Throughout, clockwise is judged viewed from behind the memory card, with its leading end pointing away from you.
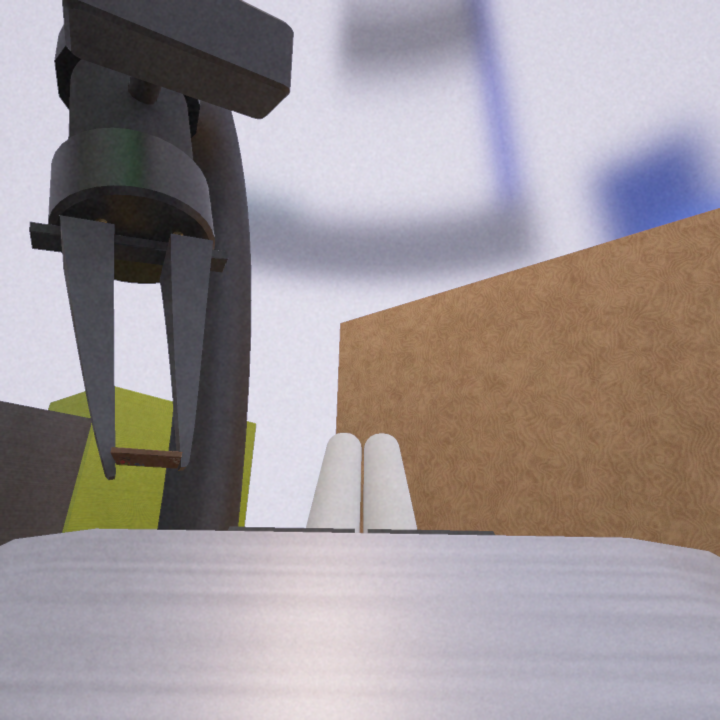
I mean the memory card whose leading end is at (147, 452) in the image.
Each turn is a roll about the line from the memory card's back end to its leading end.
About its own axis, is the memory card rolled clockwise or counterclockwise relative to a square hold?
counterclockwise

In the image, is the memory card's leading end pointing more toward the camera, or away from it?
toward

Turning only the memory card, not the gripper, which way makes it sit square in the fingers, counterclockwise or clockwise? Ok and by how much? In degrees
12 deg clockwise
